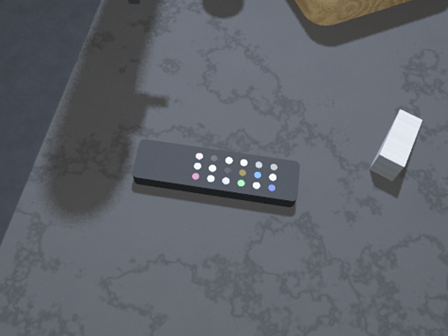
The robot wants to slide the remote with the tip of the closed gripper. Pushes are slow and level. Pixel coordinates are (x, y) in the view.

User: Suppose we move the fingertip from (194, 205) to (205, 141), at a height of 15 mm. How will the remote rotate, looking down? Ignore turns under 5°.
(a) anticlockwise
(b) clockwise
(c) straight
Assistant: b
